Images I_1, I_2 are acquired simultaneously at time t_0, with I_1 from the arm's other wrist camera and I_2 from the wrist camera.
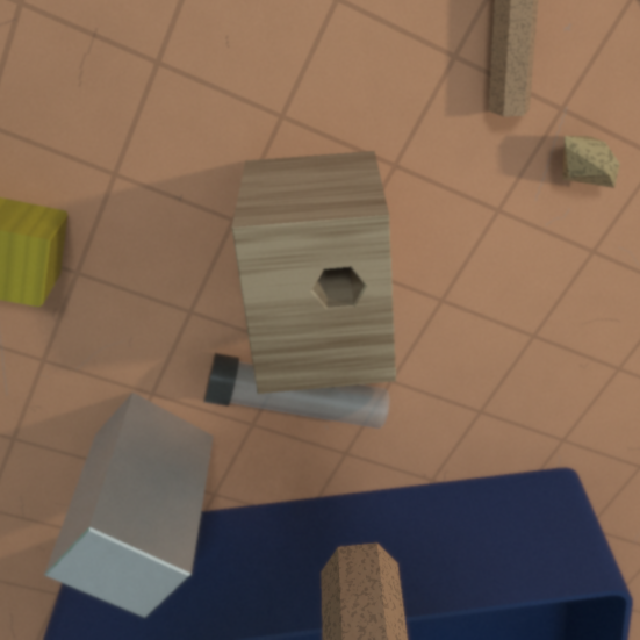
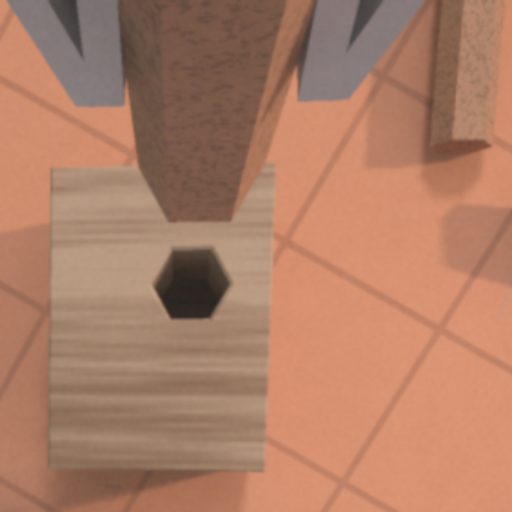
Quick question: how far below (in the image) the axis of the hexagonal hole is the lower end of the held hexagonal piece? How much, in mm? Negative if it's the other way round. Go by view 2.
0.0
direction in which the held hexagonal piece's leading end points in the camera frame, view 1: [-0.08, -0.42, 0.90]
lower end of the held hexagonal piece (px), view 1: (359, 567)

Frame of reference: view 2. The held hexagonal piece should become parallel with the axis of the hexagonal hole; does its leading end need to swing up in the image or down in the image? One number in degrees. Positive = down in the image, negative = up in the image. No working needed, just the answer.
-0.3
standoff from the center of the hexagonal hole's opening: 88.3 mm
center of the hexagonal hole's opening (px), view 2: (190, 284)
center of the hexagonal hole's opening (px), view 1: (338, 288)
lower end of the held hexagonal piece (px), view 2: (201, 166)
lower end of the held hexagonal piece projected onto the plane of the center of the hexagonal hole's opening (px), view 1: (338, 288)
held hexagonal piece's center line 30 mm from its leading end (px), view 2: (210, 64)
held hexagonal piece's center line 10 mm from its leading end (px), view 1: (363, 623)
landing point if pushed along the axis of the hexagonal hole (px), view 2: (190, 284)
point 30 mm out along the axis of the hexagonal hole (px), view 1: (343, 354)
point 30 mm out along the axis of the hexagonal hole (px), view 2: (193, 257)
